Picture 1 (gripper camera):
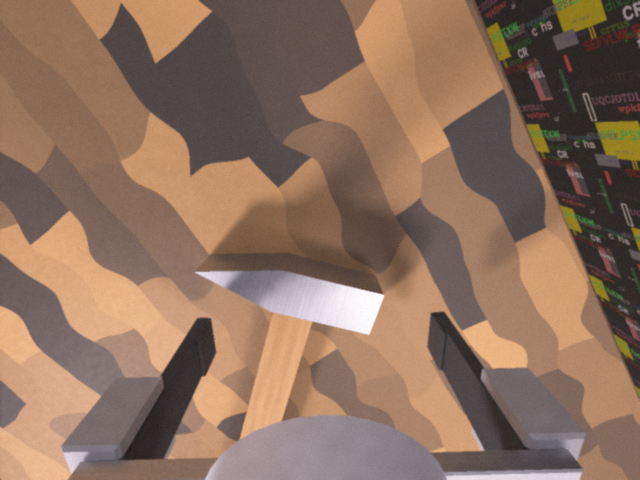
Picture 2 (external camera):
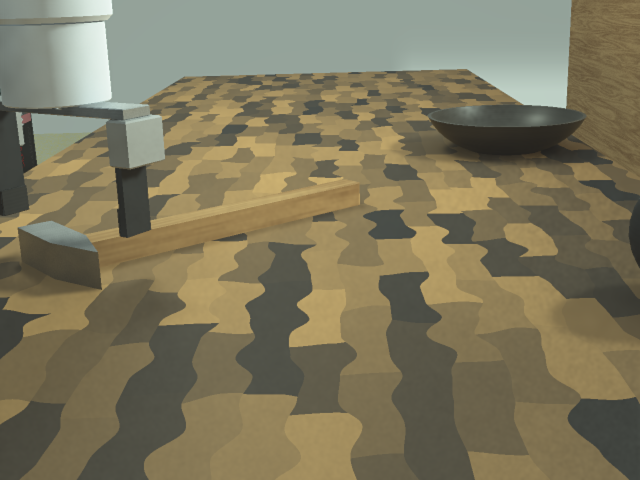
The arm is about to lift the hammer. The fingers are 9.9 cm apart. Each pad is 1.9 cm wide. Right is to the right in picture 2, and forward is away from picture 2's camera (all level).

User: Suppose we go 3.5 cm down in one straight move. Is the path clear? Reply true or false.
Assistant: false
